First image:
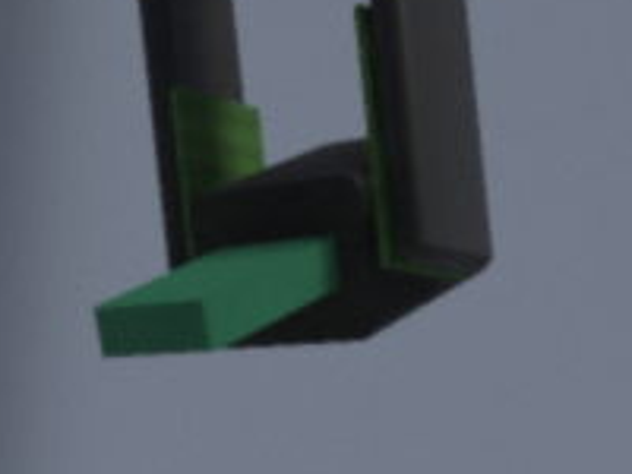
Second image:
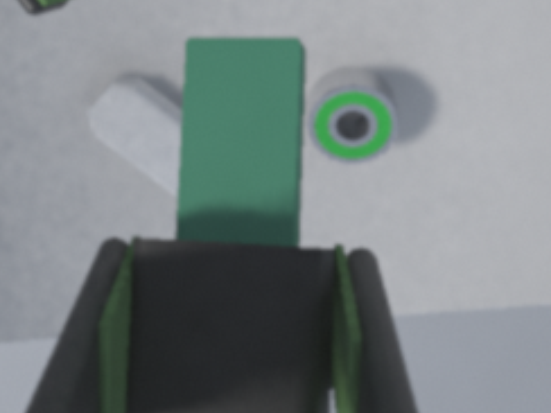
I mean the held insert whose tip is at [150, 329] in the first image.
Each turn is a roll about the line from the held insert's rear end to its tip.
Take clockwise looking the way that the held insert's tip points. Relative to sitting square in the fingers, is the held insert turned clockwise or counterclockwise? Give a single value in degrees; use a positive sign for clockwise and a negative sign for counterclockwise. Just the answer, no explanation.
-10

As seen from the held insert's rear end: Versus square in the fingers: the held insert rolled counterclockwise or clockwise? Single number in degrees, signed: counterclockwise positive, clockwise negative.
10

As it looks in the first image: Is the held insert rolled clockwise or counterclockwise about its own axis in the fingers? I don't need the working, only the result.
clockwise

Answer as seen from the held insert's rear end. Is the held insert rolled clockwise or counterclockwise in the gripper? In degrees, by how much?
counterclockwise, 10 degrees

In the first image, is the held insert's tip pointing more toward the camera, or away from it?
toward
